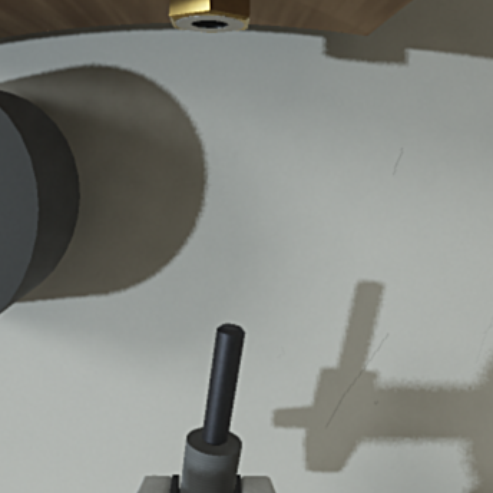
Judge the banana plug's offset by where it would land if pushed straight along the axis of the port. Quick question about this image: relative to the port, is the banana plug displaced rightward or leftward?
It's displaced rightward.
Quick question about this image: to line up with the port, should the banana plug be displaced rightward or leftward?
It should be displaced leftward.
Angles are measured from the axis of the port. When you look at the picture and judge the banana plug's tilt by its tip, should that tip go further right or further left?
The tip should go further left.
